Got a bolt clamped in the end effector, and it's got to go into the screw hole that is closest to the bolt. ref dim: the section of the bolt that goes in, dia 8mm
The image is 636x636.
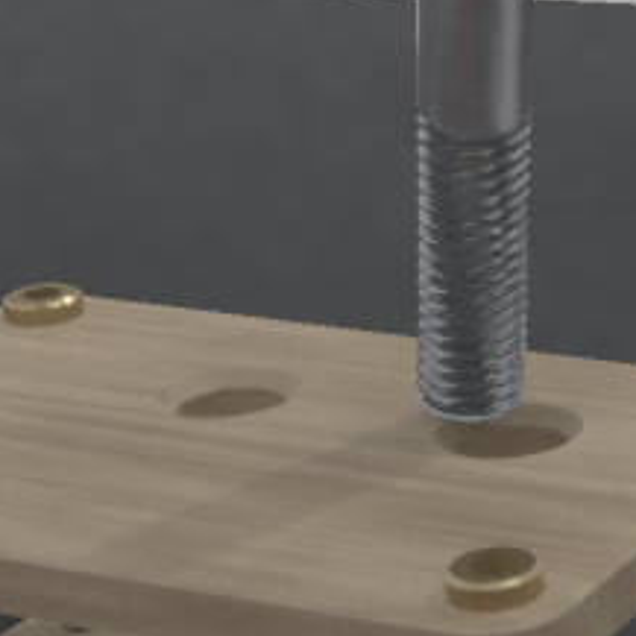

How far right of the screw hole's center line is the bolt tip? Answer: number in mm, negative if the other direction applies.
-2.6
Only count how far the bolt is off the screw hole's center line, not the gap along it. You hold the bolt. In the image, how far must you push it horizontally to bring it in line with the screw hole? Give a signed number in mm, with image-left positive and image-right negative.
-2.6 mm
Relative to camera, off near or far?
Far
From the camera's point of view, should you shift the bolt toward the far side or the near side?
The near side
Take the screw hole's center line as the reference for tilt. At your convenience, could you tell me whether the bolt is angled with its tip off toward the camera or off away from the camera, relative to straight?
Away
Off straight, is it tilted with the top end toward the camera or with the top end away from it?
Top toward
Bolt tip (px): [470, 398]
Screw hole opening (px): [509, 430]
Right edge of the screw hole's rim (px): [566, 424]
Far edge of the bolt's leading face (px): [469, 371]
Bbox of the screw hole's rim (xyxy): [451, 409, 566, 451]
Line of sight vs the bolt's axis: 58°
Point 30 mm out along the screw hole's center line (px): [474, 36]
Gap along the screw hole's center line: 1.6 mm
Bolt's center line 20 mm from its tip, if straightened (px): [447, 141]
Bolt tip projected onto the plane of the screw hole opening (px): [472, 418]
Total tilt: 12°
